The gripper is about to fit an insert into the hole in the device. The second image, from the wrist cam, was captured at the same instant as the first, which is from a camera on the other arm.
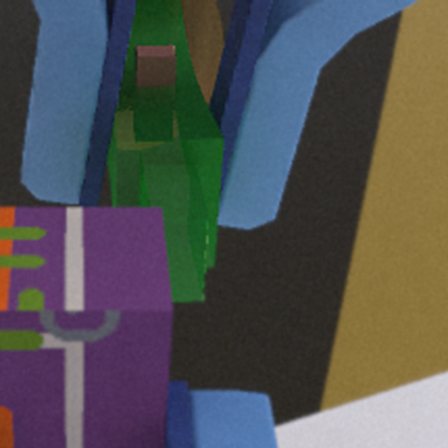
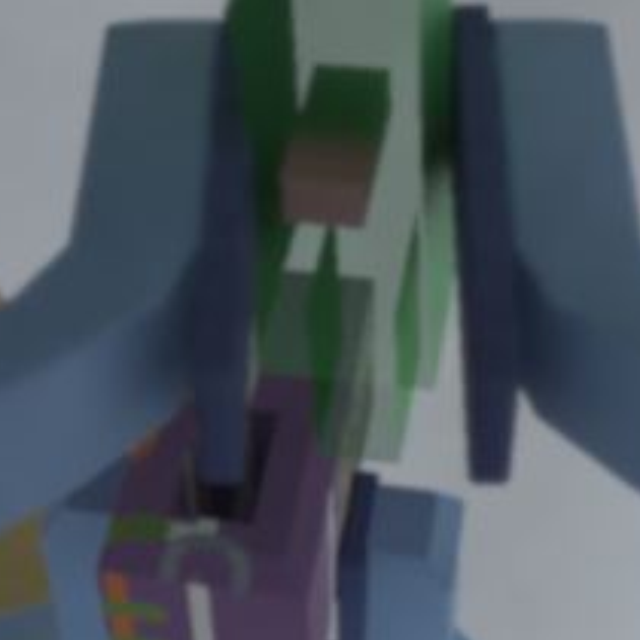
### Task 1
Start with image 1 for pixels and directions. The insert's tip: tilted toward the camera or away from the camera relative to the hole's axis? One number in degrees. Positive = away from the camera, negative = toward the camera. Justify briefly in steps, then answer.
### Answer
Tip at x=178, y=262
50 mm back along its center line: x=133, y=43
If it were straight, that would be at x=152, y=41
The difference has a component of 0.7 px away from the camera
At about 8.3 px/mm, that's 0.7 / 8.3 = 0.1 mm
Its back end leans asin(0.1 / 50) = 0° that way
Final answer: 0
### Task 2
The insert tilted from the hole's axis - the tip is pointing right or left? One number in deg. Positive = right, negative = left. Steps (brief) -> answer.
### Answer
Tip at x=178, y=262
50 mm back along its center line: x=133, y=43
If it were straight, that would be at x=152, y=41
The difference has a component of 18.6 px left
At about 8.34 px/mm, that's 18.6 / 8.34 = 2.2 mm
Its back end leans asin(2.2 / 50) = 3° that way, so its tip points right
Final answer: +3
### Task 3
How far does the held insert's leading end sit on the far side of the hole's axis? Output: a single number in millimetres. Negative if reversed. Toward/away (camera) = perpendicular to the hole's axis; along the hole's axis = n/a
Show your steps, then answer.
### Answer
Image 1: tip at x=178, y=262, hole at x=75, y=286
Image 2: tip at x=371, y=405, hole at x=226, y=461
Let g be the gap along the axis, d the offset away from image 1's camera, and s the offset to the right in image 1
s ≈ 9.0 mm
In image 1 it looks 2.1 mm out along the axis: 0.54 g - 0.84 d + 0.07 s = 2.1
In image 2 it looks 2.6 mm out along the axis: 0.61 g + 0.74 d - 0.28 s = 2.6
Solving: g = 5.9 mm, d = 2.0 mm
Final answer: +2.0
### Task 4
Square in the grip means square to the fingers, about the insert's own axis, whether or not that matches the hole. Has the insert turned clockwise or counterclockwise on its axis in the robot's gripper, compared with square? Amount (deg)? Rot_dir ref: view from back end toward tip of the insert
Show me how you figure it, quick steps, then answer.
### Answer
Across its tip, its midline runs from x=152, y=263 to x=205, y=261
Square in the fingers, that would run from x=153, y=259 to x=204, y=265
So it's rolled about 10° clockwise
Final answer: clockwise, 10 degrees
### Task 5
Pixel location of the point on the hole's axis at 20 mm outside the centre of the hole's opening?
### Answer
x=76, y=173
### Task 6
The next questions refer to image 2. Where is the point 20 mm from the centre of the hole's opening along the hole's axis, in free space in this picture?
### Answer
x=207, y=240
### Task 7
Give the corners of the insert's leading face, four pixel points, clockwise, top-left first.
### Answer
x=345, y=350, x=418, y=358, x=398, y=463, x=321, y=454
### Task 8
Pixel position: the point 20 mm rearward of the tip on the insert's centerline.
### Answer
x=357, y=160
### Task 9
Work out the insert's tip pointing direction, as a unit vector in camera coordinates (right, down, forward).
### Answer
[0.06, 0.73, 0.69]
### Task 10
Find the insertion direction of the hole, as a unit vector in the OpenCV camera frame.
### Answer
[0.01, 0.72, 0.70]
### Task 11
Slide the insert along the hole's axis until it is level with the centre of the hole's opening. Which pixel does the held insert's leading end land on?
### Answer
x=370, y=464
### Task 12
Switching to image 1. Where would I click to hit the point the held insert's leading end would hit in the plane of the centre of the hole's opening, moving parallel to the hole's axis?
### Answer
x=183, y=299
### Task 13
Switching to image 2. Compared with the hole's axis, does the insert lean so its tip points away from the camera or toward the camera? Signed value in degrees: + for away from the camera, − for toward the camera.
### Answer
-1
